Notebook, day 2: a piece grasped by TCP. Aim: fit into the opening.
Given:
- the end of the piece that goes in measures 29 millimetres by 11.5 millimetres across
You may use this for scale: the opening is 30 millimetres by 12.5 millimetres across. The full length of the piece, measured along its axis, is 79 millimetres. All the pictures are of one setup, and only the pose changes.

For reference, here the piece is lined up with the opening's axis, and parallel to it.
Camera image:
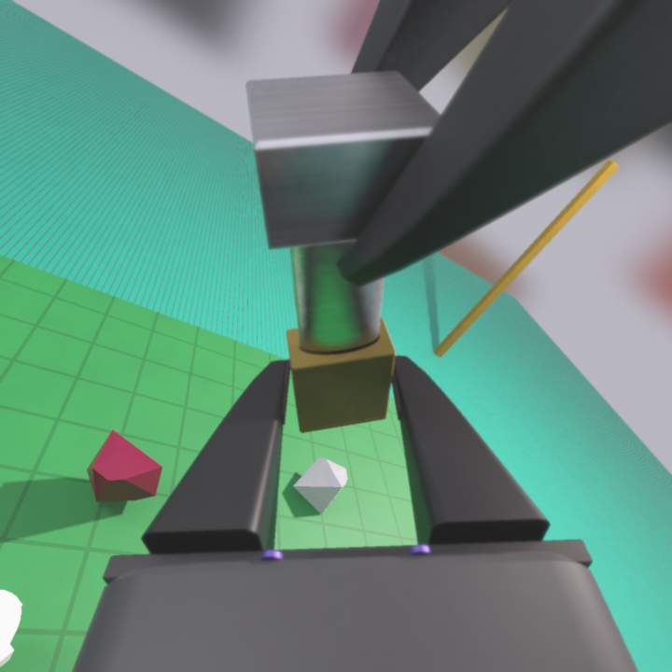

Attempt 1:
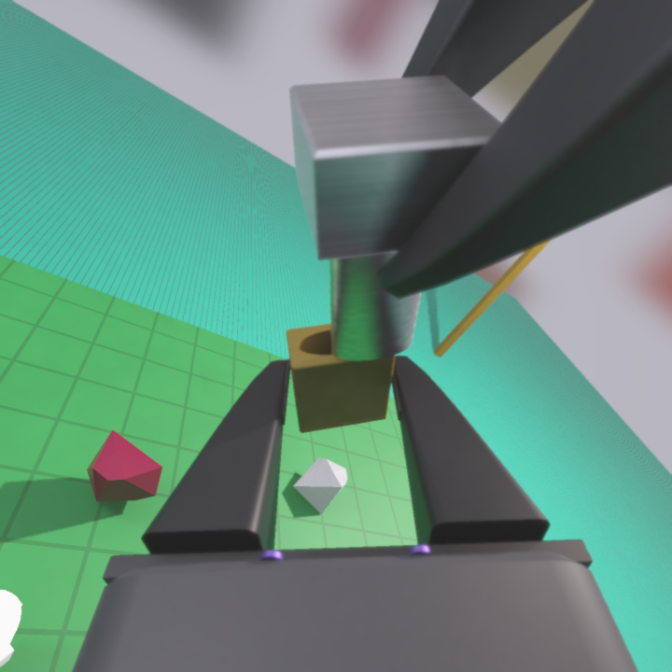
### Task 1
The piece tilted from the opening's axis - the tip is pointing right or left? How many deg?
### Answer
0°
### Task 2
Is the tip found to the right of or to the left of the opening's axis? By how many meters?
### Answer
0.0117 m right
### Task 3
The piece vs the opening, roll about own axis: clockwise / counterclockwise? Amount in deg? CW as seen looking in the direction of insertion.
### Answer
0°
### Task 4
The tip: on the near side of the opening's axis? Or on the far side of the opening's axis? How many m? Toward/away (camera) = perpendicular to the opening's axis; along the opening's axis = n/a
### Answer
0.0036 m to the near side
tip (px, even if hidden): (371, 349)
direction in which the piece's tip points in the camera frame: [0.01, 0.69, 0.72]

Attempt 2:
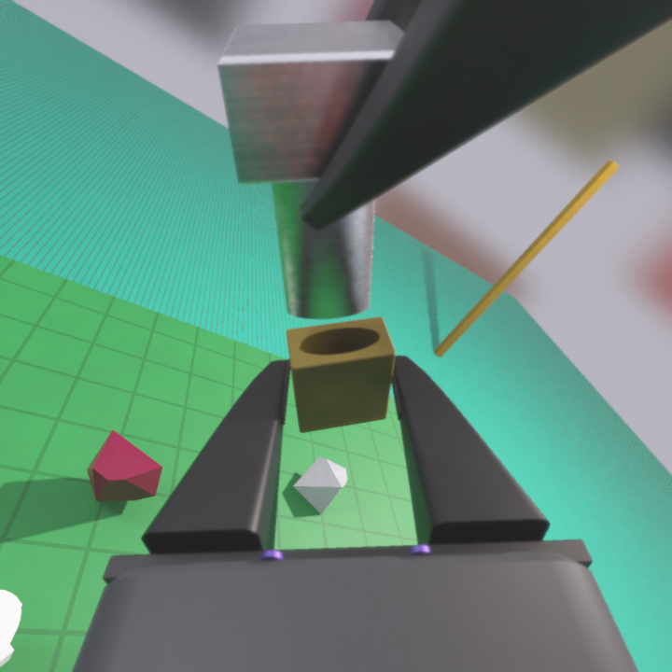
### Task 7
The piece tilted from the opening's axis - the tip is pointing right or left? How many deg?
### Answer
0°
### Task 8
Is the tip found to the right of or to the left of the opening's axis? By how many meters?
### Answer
0.0037 m left
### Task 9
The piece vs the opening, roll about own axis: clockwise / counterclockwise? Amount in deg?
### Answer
5° clockwise
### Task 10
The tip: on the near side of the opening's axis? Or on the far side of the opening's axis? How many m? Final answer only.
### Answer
0.0044 m to the far side
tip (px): (328, 310)
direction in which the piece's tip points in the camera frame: [0.01, 0.73, 0.69]

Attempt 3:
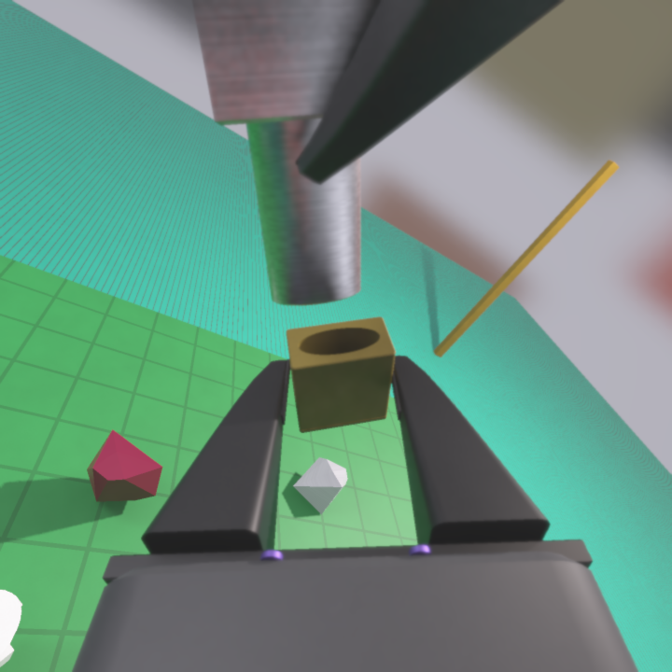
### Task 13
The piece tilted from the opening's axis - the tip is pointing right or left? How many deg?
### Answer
1° right
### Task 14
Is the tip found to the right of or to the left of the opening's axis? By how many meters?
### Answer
0.0073 m left
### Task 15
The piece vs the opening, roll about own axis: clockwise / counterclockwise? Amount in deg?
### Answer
0°
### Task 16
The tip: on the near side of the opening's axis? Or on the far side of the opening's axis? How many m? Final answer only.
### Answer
0.0007 m to the near side
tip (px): (316, 296)
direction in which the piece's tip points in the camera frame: [0.03, 0.81, 0.59]

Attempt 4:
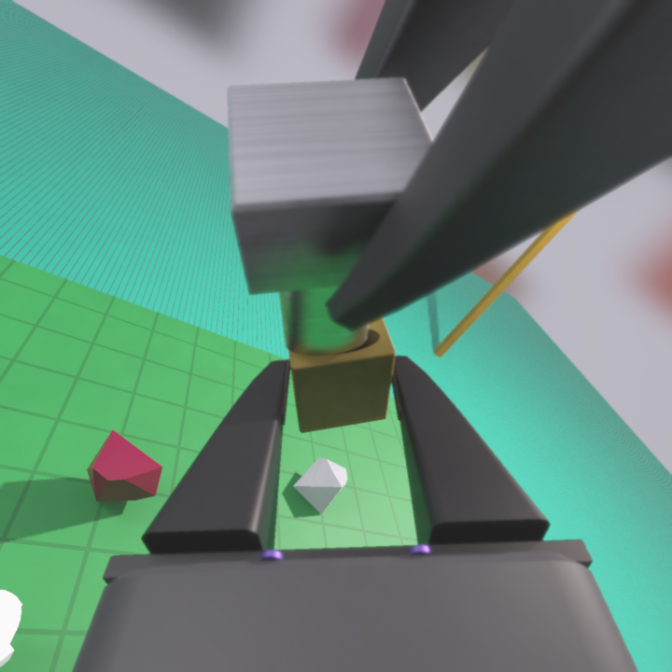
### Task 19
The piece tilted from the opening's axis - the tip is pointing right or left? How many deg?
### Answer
2° left
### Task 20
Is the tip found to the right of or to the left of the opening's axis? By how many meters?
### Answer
0.0047 m left
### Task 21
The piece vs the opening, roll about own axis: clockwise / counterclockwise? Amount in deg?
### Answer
2° clockwise
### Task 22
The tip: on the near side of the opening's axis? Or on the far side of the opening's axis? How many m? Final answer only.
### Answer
0.0020 m to the near side
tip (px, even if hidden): (326, 342)
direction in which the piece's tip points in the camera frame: [-0.03, 0.54, 0.84]

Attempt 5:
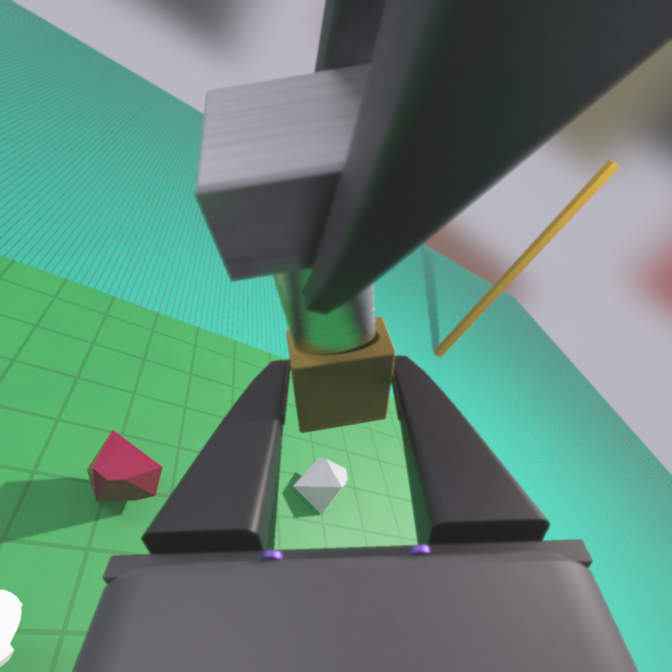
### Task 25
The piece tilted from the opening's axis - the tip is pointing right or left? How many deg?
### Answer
5° right
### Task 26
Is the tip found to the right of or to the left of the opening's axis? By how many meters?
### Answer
0.0017 m left
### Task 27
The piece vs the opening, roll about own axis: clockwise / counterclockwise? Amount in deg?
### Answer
4° clockwise
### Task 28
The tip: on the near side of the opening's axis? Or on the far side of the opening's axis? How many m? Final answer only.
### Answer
0.0018 m to the near side
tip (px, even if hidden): (334, 341)
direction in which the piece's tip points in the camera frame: [0.10, 0.59, 0.80]

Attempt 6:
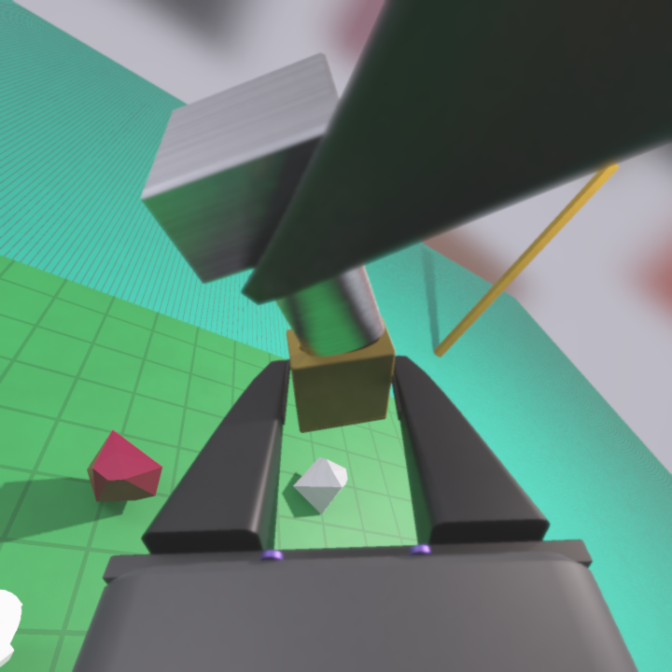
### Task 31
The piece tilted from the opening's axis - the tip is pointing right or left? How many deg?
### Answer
16° right
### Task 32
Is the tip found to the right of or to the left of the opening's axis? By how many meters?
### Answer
0.0020 m right
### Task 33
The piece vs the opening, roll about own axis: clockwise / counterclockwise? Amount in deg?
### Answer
5° clockwise
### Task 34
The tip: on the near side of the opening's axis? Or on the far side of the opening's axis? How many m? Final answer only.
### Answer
0.0041 m to the near side
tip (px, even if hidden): (345, 341)
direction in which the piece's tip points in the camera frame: [0.29, 0.61, 0.73]

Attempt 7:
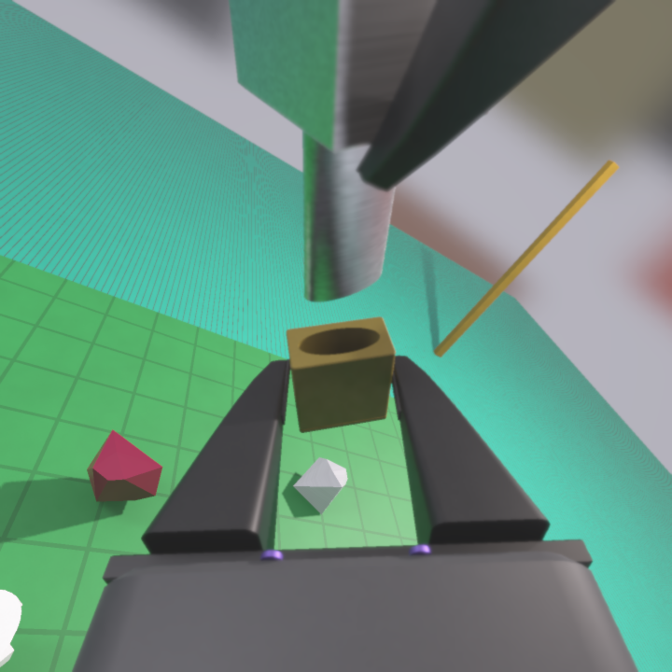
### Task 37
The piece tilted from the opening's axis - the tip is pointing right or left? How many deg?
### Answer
3° left
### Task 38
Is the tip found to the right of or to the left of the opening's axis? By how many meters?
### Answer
0.0015 m right
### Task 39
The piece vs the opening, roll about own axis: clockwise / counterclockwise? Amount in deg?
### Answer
23° counterclockwise
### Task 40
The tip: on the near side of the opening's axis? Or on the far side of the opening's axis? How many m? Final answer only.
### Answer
0.0016 m to the far side
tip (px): (343, 286)
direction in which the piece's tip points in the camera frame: [-0.05, 0.68, 0.74]
